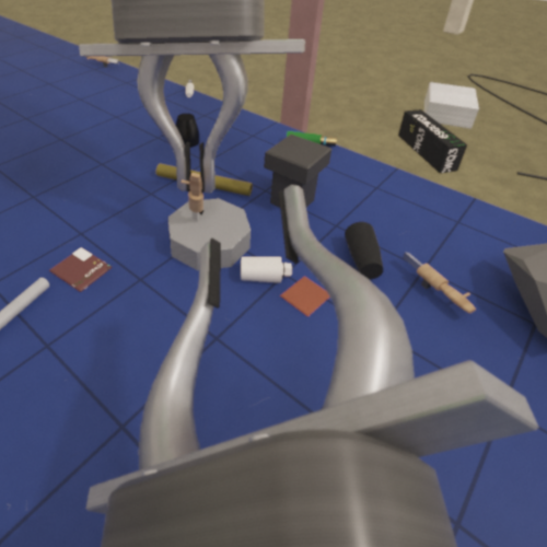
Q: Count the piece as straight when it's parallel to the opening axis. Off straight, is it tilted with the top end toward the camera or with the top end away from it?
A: Top toward
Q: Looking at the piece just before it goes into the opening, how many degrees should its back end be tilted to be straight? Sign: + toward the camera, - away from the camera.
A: -21.0°
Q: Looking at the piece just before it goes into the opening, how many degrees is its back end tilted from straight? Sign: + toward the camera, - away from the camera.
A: +21.0°
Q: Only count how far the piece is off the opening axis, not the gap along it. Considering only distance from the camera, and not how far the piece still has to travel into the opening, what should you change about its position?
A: Move it farther from the camera
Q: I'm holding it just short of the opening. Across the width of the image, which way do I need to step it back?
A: To the right.
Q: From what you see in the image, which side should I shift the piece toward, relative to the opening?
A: The right
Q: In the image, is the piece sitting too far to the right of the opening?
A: No
